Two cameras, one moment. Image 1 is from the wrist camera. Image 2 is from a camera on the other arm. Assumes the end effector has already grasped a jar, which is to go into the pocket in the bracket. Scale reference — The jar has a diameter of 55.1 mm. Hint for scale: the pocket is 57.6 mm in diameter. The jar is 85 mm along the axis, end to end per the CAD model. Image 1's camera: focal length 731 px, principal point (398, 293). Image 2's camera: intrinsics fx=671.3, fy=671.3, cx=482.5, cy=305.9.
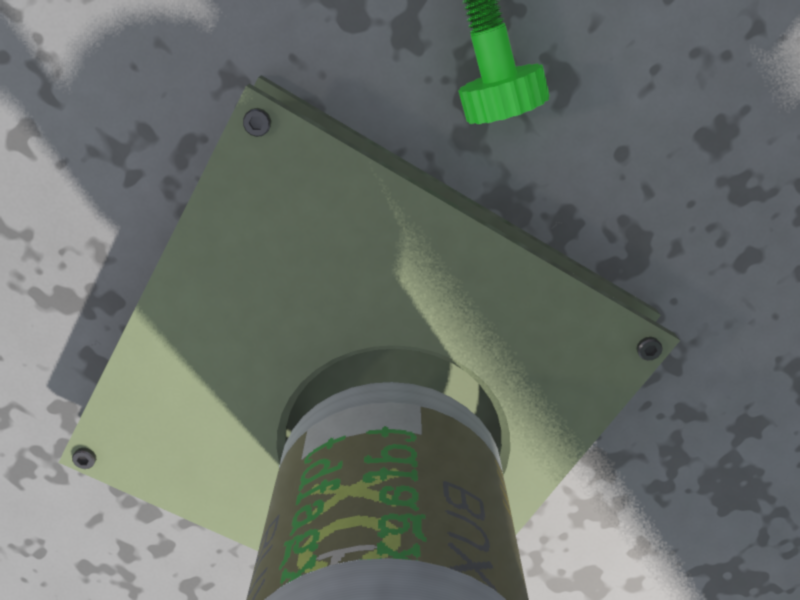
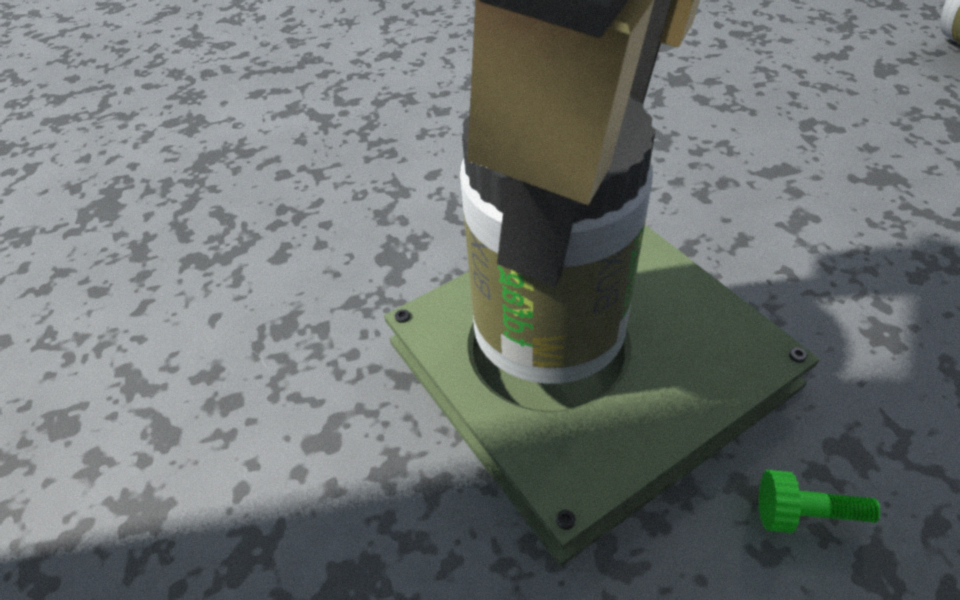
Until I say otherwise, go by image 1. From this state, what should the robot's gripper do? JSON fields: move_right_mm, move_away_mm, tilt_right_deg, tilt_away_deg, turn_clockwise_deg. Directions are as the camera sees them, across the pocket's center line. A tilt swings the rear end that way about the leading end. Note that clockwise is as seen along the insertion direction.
{"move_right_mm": 0.6, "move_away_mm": -0.3, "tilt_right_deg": 0, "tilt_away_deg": 0, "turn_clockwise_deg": 0}
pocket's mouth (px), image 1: (393, 449)
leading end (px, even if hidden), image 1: (390, 473)
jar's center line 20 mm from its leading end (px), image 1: (389, 528)
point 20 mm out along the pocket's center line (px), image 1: (392, 499)
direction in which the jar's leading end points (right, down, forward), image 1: [0.00, -0.40, 0.92]
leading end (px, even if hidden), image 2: (549, 324)
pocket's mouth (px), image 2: (548, 342)
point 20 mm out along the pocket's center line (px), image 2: (550, 307)
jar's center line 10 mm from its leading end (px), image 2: (549, 306)
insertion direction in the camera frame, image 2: [0.05, 0.66, 0.75]
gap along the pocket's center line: 9.8 mm
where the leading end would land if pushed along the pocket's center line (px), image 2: (548, 341)
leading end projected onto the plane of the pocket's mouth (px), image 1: (391, 449)
